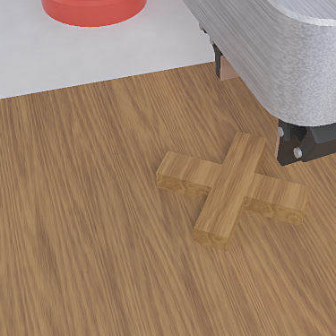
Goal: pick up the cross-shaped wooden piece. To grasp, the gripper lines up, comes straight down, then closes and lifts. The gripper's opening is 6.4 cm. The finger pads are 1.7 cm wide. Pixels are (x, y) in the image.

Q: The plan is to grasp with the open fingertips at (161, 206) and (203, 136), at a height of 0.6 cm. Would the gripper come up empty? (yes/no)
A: no
